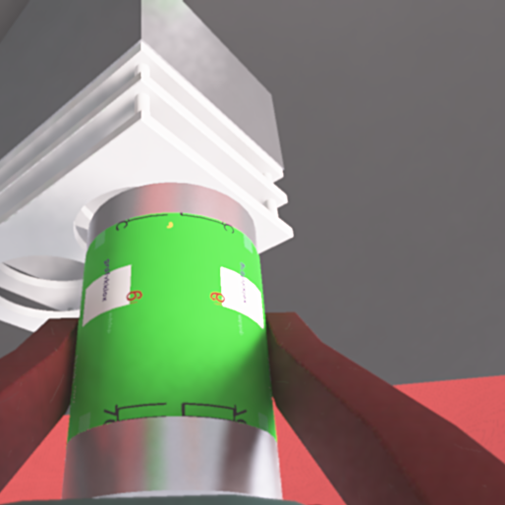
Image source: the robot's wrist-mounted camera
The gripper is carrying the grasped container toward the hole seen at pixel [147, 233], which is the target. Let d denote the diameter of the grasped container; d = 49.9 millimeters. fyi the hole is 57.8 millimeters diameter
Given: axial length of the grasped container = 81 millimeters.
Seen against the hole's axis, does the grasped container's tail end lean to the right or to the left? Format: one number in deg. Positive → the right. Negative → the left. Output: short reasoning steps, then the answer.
Leading end at (172, 234)
50 mm back along its center line: (172, 391)
If it were straight, that would be at (178, 393)
The difference has a component of 5.9 px to the left
At about 3.93 px/mm, that's 5.9 / 3.93 = 1.5 mm
Its tail end leans asin(1.5 / 50) = 2° that way, so its leading end points to the right
=> -2
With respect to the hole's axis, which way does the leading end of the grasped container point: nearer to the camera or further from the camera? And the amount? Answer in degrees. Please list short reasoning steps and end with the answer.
Leading end at (172, 234)
50 mm back along its center line: (172, 391)
If it were straight, that would be at (178, 393)
The difference has a component of 1.4 px nearer to the camera
At about 1.36 px/mm, that's 1.4 / 1.36 = 1.0 mm
Its tail end leans asin(1.0 / 50) = 1° that way, so its leading end points further from the camera
=> further, 1 degree
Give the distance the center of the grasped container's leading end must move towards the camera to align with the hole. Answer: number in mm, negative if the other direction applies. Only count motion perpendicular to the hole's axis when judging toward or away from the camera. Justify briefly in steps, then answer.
Leading end at (172, 234), hole at (147, 233)
Gap along the axis ≈ 33.1 mm
Pushed straight in, it lands at (169, 152)
Its miss has a component of 80.1 px nearer to the camera
Scale that way ≈ 1.78 px/mm
Offset = 80.1 / 1.78 = 45.0 mm
=> -45.0
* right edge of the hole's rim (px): (219, 232)
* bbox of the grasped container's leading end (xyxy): [95, 182, 248, 275]
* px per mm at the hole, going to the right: 2.5
